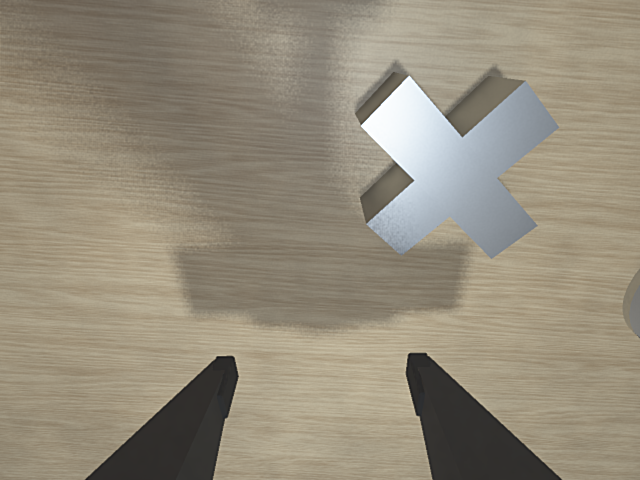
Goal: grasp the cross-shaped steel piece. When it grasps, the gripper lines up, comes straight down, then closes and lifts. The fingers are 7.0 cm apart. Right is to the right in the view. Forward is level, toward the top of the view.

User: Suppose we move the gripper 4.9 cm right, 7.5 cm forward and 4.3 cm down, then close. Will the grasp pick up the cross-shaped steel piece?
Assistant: Yes
